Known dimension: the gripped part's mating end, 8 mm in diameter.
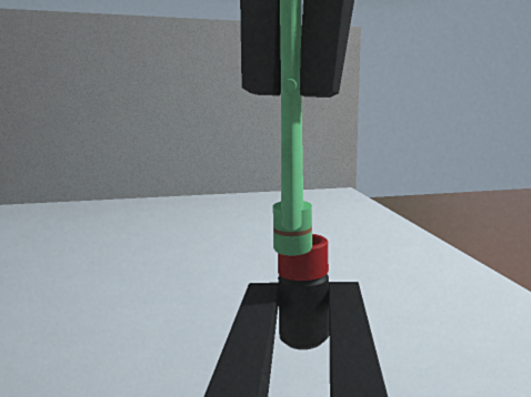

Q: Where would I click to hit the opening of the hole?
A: (302, 240)
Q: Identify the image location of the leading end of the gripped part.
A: (292, 248)
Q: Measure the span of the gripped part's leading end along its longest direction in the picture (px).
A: 38 px
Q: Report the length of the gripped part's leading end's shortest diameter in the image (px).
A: 14 px
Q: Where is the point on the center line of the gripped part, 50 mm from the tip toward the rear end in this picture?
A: (290, 1)
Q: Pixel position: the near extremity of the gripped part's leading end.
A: (292, 255)
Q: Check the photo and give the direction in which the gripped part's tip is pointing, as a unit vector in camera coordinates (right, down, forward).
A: [0.00, 0.99, 0.17]
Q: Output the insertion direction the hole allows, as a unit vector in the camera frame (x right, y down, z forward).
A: [0.01, 0.99, 0.12]
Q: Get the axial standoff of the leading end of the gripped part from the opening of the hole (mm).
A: 1.7 mm
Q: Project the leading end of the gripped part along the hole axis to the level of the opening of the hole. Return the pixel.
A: (292, 256)
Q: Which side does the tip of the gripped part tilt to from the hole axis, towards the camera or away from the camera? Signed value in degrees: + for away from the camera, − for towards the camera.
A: 2.6
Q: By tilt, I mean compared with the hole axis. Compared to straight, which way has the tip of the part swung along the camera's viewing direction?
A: Away from the camera
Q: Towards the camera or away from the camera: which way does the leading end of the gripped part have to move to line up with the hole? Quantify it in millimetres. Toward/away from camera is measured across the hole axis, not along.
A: Away, 10.8 mm
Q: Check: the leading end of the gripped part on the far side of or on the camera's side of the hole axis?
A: Camera's side
